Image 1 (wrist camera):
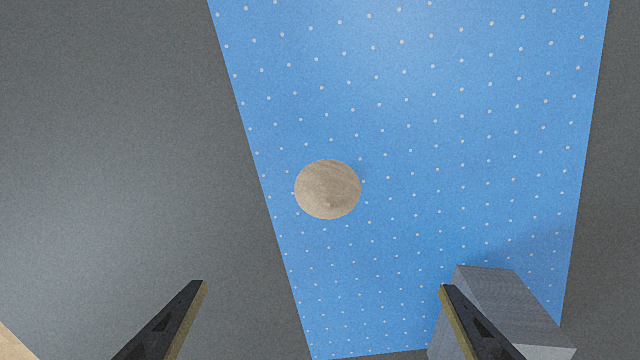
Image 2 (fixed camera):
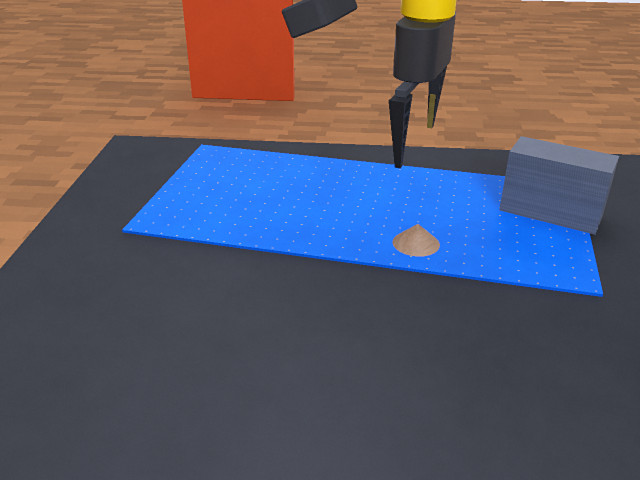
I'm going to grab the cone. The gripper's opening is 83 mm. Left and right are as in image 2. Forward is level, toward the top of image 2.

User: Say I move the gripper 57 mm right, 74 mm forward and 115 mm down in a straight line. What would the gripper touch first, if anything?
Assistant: The table
